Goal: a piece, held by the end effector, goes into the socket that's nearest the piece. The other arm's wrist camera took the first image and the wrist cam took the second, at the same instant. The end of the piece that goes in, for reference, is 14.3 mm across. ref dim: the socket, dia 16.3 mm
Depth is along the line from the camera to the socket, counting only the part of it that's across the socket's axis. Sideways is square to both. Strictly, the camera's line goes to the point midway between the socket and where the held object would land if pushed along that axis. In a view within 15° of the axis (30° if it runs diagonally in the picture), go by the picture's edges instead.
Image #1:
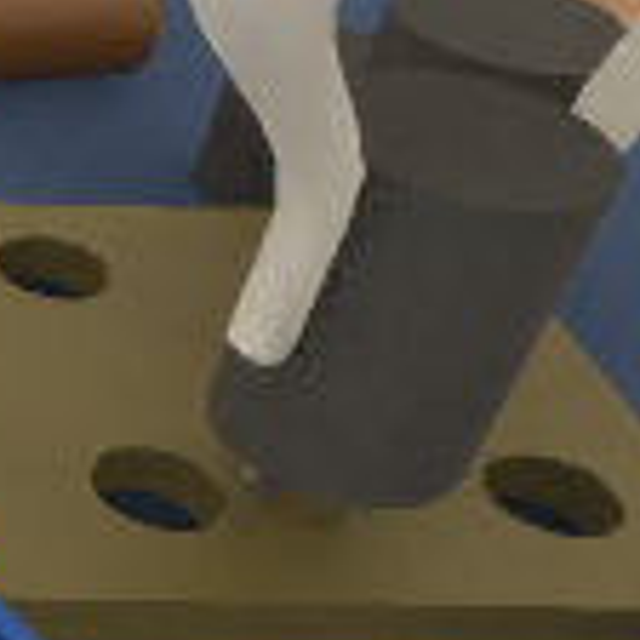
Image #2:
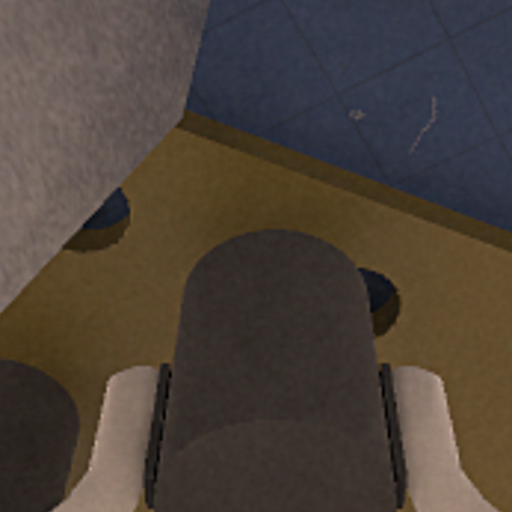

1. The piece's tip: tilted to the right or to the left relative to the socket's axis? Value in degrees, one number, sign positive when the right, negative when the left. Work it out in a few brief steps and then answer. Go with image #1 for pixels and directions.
Tip at (304, 492)
30 mm back along its center line: (401, 286)
If it were straight, that would be at (401, 286)
The difference has a component of 0.0 px to the right
At about 9.84 px/mm, that's 0.0 / 9.84 = 0.0 mm
Its rear end leans asin(0.0 / 30) = 0° that way
Answer: 0
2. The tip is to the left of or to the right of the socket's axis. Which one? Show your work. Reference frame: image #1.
Tip at (304, 492), socket at (159, 487)
Gap along the axis ≈ 2.3 mm
Pushed straight in, it lands at (298, 506)
Its miss has a component of 135.6 px to the right
Scale that way ≈ 8.72 px/mm
Offset = 135.6 / 8.72 = 15.6 mm
Answer: right
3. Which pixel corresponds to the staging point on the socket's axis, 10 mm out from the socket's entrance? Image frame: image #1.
(184, 423)
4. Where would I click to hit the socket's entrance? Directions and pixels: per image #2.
(353, 307)
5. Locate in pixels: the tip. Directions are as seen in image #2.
(275, 270)
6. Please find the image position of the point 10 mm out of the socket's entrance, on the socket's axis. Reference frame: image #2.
(358, 345)
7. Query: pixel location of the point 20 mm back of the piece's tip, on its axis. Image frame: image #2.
(275, 351)
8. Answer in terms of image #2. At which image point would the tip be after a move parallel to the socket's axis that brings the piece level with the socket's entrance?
(275, 262)
